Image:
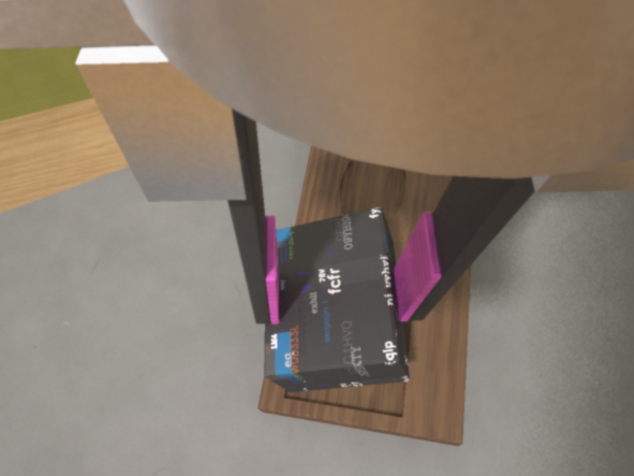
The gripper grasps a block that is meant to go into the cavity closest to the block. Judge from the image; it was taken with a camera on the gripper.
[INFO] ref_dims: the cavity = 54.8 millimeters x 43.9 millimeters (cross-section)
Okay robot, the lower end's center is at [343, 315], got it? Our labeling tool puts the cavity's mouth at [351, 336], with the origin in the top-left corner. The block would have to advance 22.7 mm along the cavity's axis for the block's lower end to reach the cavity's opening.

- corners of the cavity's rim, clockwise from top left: [307, 268], [415, 278], [402, 417], [283, 398]
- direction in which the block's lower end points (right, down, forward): [0.37, 0.40, 0.84]
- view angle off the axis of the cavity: 18 degrees
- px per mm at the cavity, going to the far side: 2.5
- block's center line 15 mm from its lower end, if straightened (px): [340, 299]
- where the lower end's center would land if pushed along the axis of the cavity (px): [347, 335]

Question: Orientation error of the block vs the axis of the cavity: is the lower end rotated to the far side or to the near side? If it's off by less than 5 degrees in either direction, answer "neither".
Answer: neither

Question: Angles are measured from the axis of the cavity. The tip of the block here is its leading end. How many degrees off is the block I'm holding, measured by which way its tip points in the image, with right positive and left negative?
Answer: 11°

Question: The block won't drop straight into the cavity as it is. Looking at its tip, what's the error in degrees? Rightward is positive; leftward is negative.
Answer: +11°

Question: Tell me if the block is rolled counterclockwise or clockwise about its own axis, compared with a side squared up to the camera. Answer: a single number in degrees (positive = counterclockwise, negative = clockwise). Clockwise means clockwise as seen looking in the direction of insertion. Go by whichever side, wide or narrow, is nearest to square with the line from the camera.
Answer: -29

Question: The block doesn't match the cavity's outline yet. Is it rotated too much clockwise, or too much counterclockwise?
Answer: It's rotated too much counterclockwise.

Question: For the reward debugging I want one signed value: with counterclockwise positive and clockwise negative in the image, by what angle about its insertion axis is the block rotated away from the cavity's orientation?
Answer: 12°
